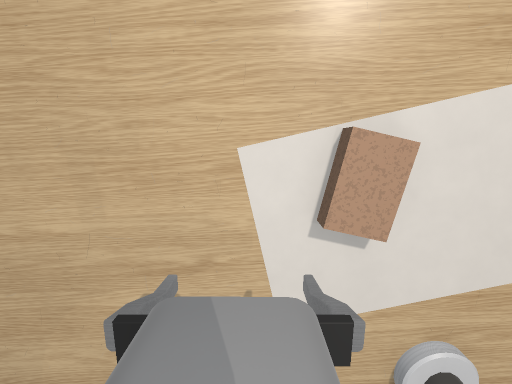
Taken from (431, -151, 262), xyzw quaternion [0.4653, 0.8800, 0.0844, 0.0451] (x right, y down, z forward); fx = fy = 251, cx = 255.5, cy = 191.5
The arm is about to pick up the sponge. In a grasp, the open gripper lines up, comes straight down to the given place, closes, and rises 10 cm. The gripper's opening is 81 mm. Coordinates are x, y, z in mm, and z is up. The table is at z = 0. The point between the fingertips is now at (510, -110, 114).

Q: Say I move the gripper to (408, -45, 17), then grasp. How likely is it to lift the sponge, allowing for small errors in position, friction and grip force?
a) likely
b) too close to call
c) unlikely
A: b

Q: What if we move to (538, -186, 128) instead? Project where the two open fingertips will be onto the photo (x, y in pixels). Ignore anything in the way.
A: (33, 265) and (172, 265)

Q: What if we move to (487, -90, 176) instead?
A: (203, 351) and (406, 351)

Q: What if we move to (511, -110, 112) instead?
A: (177, 282) and (301, 282)

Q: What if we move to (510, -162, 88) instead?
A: (128, 226) and (239, 226)
